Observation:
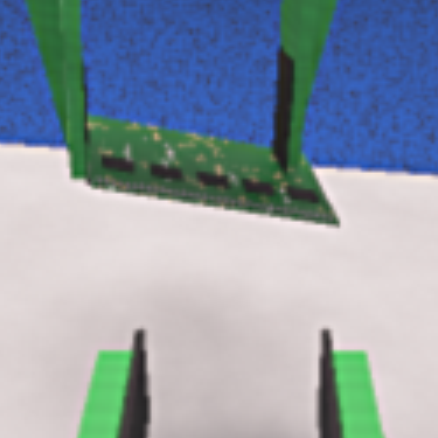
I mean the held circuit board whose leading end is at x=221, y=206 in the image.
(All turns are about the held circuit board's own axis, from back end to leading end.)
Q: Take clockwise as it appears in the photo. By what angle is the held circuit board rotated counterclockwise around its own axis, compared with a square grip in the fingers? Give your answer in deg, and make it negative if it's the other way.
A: -13

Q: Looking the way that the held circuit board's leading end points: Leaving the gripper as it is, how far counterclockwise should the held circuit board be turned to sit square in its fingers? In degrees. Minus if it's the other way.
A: -13

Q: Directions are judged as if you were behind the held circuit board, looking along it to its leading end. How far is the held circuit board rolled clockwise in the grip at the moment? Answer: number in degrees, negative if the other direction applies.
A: -13

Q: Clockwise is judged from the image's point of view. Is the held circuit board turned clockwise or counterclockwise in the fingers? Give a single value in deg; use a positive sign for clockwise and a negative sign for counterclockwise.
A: 13
